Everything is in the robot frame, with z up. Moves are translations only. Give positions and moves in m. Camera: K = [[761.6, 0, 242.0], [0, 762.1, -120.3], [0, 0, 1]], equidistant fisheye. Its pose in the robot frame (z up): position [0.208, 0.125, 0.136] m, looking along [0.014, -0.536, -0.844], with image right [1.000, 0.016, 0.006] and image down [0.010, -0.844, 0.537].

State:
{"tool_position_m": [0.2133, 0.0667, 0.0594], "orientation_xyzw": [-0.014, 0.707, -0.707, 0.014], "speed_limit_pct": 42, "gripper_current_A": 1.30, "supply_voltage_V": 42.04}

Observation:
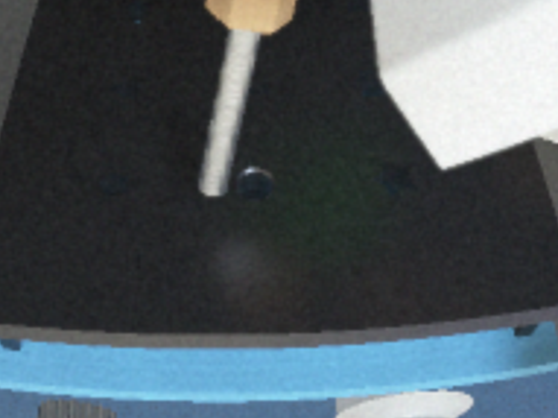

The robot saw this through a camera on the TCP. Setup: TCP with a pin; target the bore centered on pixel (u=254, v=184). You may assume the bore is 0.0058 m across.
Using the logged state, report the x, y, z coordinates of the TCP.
[0.2133, 0.0667, 0.0594]
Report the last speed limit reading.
42%
